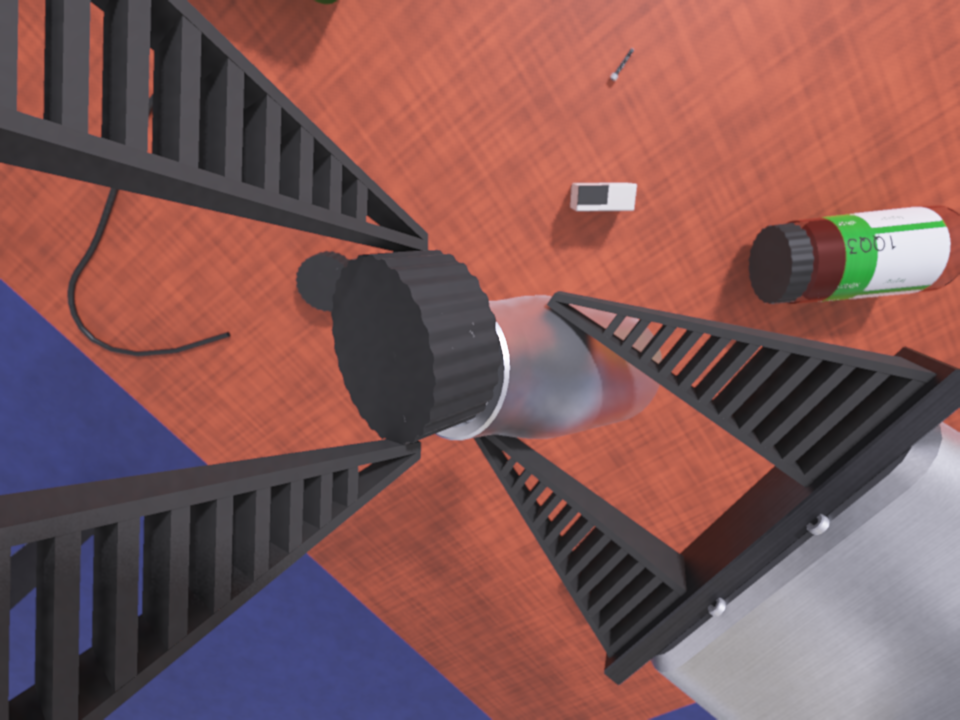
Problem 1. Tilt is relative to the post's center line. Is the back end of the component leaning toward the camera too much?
No
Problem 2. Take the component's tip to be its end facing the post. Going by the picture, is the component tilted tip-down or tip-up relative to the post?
tip-up
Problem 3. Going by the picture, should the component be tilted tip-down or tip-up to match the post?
tip-down
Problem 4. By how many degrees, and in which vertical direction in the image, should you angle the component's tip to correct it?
13° down
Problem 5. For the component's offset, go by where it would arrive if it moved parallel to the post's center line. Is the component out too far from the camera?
No
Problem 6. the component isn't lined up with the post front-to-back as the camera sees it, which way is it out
forward, toward the camera
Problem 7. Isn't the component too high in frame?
Yes
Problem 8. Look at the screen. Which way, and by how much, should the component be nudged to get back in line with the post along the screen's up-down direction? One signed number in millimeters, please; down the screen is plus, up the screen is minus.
+7.1 mm
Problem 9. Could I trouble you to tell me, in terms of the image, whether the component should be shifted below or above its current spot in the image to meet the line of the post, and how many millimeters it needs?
Below, 7.1 mm
